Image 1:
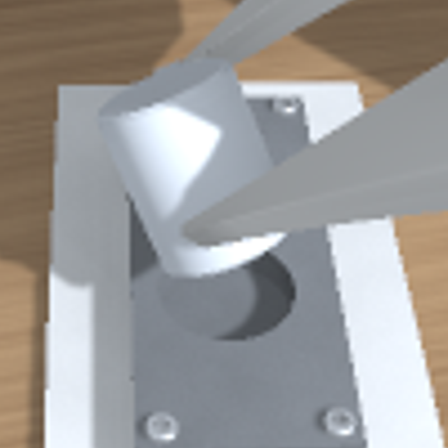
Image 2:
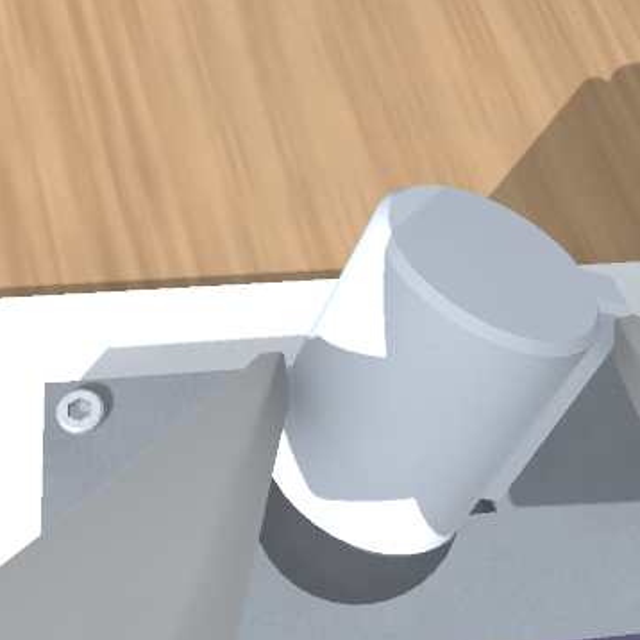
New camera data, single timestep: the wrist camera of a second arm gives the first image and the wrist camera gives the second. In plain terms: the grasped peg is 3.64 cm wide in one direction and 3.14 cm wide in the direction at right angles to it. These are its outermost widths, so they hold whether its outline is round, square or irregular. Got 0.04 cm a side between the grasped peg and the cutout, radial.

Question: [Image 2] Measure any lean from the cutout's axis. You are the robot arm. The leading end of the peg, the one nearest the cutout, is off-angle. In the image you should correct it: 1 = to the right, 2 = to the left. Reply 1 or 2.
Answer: 1

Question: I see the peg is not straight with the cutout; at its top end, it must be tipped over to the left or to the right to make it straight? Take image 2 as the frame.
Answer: It must be tipped to the left.

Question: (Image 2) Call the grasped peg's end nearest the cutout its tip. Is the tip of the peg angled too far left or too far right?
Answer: Too far left

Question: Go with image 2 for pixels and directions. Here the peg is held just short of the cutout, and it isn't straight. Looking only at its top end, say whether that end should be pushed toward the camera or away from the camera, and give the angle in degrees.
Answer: Toward the camera, 31°
